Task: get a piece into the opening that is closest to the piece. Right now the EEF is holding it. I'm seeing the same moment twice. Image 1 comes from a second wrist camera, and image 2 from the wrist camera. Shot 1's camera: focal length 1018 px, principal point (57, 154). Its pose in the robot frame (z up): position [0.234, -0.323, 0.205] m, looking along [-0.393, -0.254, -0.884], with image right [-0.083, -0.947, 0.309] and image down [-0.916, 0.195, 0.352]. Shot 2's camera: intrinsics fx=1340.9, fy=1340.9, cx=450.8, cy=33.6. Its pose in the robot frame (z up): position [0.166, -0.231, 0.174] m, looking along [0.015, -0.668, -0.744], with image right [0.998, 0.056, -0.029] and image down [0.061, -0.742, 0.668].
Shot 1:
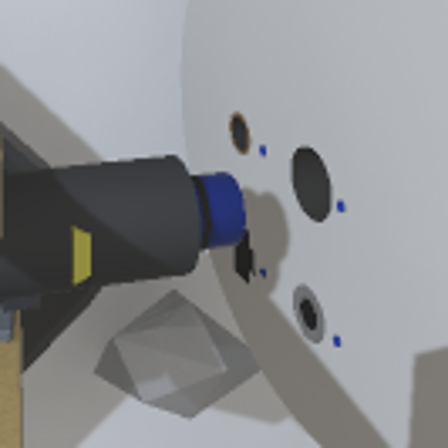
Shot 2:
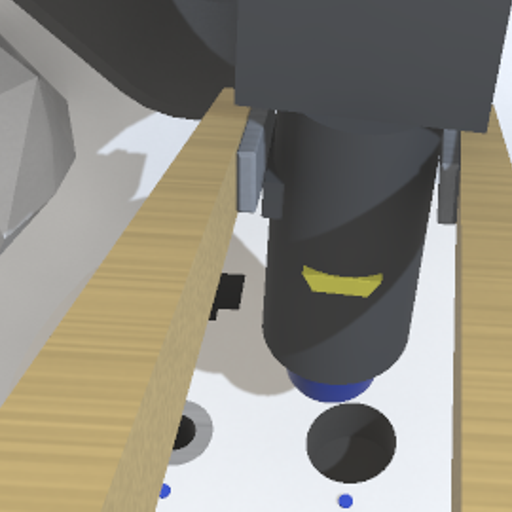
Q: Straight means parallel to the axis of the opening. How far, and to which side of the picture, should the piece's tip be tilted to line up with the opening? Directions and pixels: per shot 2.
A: 5° to the right
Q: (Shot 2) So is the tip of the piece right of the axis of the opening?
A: No
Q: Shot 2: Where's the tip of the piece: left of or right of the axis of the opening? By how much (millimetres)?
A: Left, 2.9 mm
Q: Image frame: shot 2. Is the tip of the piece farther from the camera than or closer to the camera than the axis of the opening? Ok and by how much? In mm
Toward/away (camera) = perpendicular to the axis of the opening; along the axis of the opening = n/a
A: Farther, 4.0 mm
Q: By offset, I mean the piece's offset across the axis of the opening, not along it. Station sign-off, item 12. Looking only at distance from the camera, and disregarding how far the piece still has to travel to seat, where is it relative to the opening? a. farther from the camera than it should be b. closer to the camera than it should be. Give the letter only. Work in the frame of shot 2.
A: a
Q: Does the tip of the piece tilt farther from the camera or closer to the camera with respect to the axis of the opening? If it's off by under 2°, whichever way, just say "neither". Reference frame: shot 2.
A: Closer
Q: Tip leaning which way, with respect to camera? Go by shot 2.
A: Toward the camera.
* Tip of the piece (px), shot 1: (231, 208)
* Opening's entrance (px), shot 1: (310, 184)
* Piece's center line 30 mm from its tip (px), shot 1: (58, 229)
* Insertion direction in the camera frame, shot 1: [0.95, -0.19, 0.25]
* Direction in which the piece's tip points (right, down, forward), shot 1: [0.97, -0.10, 0.21]
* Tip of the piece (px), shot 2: (331, 367)
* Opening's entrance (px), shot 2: (351, 442)
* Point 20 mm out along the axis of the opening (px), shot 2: (352, 362)
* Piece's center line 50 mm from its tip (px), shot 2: (363, 99)
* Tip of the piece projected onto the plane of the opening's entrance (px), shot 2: (331, 418)
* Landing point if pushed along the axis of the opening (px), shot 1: (299, 192)
